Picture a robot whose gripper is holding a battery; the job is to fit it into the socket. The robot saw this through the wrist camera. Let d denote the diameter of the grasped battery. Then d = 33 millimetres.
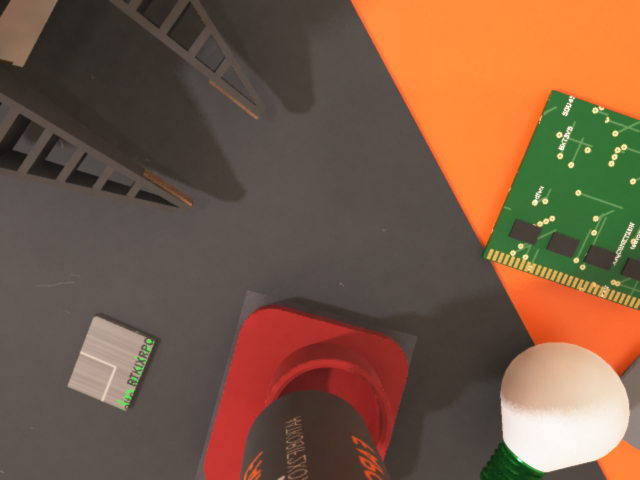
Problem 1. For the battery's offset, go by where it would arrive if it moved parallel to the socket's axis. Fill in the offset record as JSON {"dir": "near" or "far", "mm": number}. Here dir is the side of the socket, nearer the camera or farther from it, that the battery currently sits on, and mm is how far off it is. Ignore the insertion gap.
{"dir": "near", "mm": 2.3}
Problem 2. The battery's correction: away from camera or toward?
Away from the camera.
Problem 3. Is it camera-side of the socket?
Yes.
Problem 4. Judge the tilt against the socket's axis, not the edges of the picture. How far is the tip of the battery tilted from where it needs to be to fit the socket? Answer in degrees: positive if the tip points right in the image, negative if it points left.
-4°
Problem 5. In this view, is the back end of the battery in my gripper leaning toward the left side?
No
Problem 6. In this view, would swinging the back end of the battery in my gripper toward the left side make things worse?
No
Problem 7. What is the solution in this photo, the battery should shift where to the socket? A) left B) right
B
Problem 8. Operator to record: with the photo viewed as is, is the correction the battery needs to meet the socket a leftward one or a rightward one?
Rightward
